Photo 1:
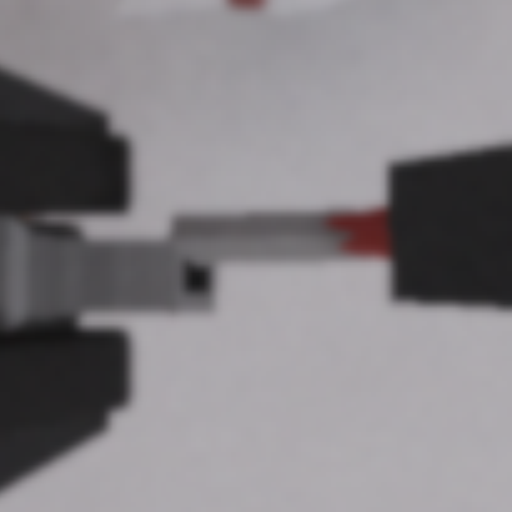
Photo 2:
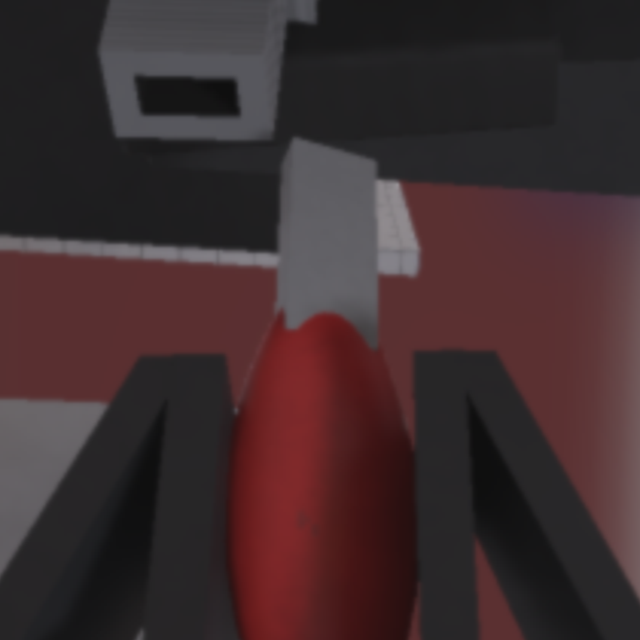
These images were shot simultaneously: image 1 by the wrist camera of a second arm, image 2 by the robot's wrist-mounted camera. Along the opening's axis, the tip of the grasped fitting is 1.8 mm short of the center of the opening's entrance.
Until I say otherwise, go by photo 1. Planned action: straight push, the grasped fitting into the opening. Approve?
No. Swing the grasped fitting's back end 2 degrees farther from the camera, pivoting on its tip. Twist it 21 degrees counterclockwise, as seen from its back end. Shift the grasped fitting 3 mm down in the image and 7 mm farther from the camera. Then slide it straight in.
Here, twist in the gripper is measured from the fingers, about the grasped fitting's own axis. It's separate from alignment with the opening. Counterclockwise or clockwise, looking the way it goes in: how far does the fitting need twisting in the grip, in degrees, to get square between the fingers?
counterclockwise, 21 degrees
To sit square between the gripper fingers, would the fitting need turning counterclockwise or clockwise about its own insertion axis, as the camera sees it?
Counterclockwise
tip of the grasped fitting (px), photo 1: (182, 240)
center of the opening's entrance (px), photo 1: (197, 277)
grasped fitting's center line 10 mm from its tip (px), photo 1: (314, 236)
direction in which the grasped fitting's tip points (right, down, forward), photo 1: [-0.97, 0.03, 0.24]
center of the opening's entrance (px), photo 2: (188, 96)
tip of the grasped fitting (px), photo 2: (329, 161)
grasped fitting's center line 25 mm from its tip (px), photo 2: (324, 540)
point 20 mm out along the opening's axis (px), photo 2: (141, 375)
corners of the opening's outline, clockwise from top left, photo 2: (133, 75), (236, 78), (241, 117), (140, 114)
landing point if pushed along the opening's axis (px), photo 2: (331, 139)
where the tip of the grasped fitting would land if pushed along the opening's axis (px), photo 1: (158, 239)
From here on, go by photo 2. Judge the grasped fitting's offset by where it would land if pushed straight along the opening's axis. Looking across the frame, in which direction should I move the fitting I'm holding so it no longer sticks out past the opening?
To the left.
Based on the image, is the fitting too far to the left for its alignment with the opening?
No
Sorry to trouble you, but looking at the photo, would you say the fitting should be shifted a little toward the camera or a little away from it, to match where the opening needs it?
toward
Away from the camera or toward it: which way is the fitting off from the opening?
away
